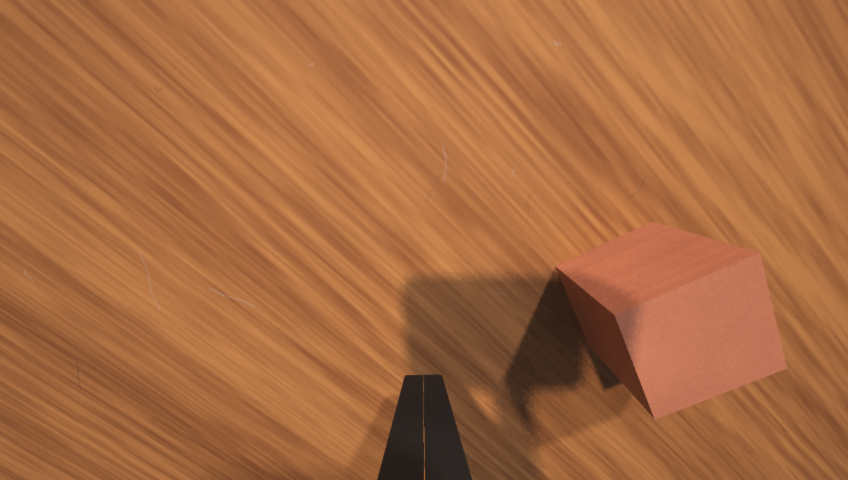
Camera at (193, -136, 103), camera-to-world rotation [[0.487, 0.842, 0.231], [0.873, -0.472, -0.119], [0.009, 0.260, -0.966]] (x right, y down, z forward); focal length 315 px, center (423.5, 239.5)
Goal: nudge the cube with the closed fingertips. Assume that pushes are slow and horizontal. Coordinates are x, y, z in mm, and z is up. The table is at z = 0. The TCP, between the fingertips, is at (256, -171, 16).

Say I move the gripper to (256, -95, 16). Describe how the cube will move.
It slides, and turns clockwise by about 40° (seen from above).

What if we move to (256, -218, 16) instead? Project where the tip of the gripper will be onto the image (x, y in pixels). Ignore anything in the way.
(303, 443)

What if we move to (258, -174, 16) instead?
(418, 394)

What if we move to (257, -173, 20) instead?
(420, 398)
